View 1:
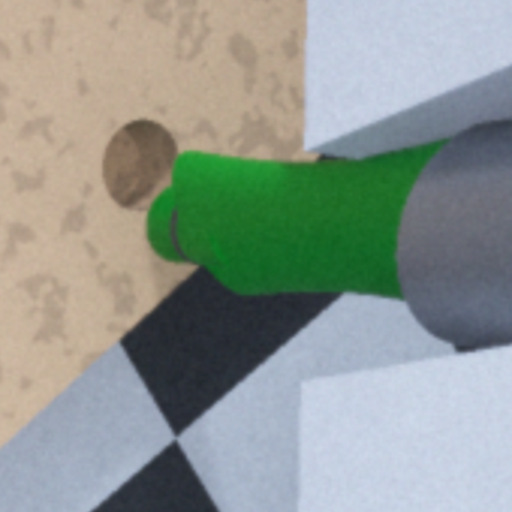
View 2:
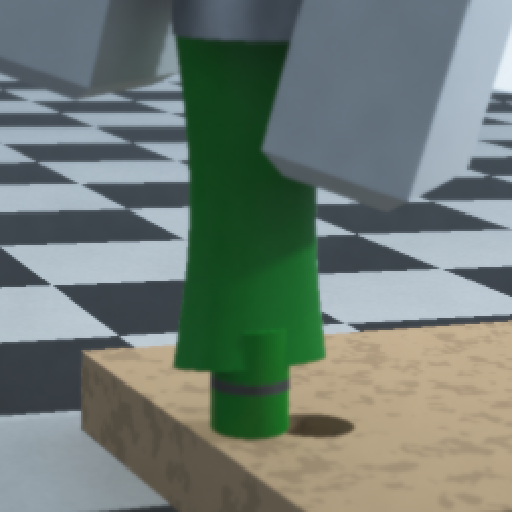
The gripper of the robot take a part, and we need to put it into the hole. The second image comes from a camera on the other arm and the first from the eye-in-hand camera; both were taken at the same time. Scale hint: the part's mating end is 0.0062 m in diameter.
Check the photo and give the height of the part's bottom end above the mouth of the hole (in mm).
0.2 mm
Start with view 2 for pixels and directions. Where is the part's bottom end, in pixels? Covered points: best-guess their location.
x=249, y=429
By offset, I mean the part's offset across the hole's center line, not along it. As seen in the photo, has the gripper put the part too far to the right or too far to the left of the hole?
It has put it too far to the left.
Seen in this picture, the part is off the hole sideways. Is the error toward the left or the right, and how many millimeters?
Toward the left, 5.0 mm
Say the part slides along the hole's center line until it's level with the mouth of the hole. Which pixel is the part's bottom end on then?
x=249, y=431
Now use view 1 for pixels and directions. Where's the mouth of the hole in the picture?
x=141, y=165
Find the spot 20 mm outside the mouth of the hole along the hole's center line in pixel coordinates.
x=317, y=154
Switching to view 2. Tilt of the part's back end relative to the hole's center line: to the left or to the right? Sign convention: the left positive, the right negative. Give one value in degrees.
1
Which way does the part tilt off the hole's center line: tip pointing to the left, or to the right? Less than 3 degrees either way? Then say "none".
none
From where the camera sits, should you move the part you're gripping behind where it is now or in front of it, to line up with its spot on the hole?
Behind
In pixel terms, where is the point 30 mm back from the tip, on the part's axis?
x=256, y=41
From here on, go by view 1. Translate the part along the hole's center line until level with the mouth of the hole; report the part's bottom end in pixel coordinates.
x=176, y=222
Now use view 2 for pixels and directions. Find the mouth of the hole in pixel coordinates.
x=312, y=425
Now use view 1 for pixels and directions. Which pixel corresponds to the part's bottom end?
x=178, y=222
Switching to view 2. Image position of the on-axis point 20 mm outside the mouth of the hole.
x=323, y=176
